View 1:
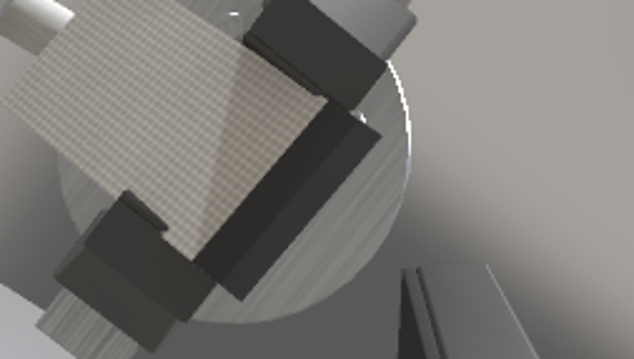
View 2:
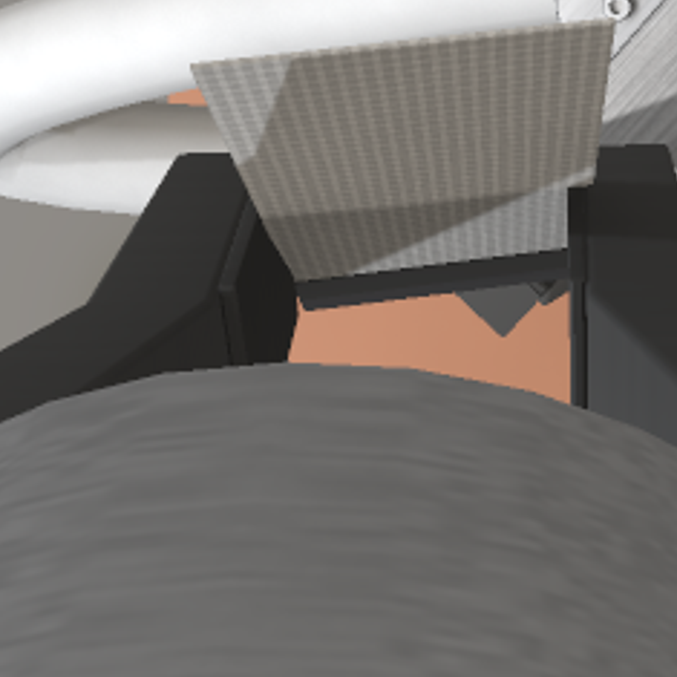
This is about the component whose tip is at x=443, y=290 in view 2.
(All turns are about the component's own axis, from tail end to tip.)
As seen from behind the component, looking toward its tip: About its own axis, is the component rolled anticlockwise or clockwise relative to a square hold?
Anticlockwise
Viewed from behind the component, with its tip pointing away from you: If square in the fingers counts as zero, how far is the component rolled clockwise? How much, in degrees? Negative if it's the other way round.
-7.0
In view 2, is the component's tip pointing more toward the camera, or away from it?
Away
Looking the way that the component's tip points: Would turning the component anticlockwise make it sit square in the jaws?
No
